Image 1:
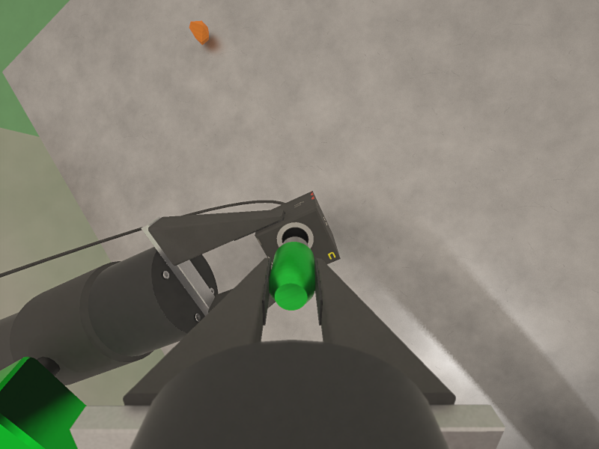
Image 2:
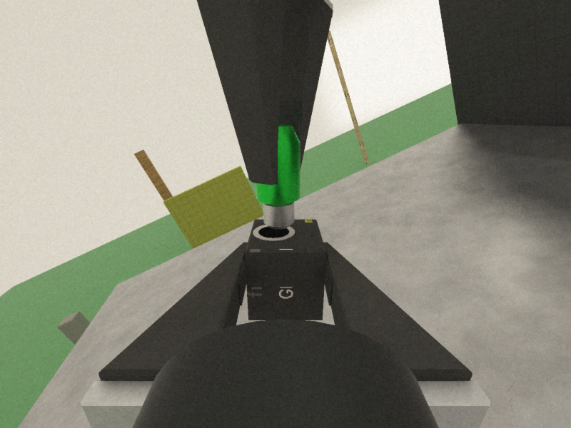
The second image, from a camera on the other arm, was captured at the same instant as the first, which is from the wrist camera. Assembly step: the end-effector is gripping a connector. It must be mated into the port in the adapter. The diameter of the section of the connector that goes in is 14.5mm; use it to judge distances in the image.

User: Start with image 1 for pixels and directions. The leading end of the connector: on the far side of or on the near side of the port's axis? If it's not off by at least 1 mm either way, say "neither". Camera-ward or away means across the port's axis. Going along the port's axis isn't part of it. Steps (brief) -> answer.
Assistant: Image 1: leading end at (295, 247), port at (295, 239)
Image 2: leading end at (279, 224), port at (273, 231)
Let g be the gap along the axis, d the offset away from image 1's camera, and s the offset to the right in image 1
s ≈ 0.0 mm
In image 1 it looks 4.3 mm out along the axis: 0.42 g + 0.91 d = 4.3
In image 2 it looks 3.2 mm out along the axis: 0.92 g - 0.18 d + 0.35 s = 3.2
Solving: g = 4.0 mm, d = 2.9 mm
Answer: Far side
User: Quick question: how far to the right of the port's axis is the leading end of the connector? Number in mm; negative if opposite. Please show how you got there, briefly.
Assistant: Leading end at (295, 247), port at (295, 239)
Gap along the axis ≈ 4.0 mm
Pushed straight in, it lands at (295, 244)
Its miss has a component of 0.1 px right
Scale that way ≈ 1.8 px/mm
Offset = 0.1 / 1.8 = 0.1 mm
Answer: 0.1
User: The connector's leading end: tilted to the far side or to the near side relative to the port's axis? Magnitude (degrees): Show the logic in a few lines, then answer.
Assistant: Leading end at (295, 247)
30 mm back along its center line: (292, 276)
If it were straight, that would be at (295, 277)
The difference has a component of 0.1 px to the near side
At about 1.93 px/mm, that's 0.1 / 1.93 = 0.1 mm
Its back end leans asin(0.1 / 30) = 0° that way
Answer: 0 degrees
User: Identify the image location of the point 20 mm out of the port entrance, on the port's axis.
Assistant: (295, 256)
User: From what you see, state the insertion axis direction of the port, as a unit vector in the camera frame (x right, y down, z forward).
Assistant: [-0.02, -0.37, 0.93]
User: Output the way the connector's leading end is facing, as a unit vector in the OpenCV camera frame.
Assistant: [0.02, -0.37, 0.93]
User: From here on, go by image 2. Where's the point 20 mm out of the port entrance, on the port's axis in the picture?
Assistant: (273, 191)
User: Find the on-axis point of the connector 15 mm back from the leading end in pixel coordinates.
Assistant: (278, 194)
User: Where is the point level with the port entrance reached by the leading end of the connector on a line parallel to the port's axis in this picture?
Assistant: (279, 232)
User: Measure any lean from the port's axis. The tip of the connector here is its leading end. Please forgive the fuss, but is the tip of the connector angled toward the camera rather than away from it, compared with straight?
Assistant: No
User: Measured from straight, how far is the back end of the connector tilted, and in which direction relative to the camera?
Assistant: 2°, toward the camera
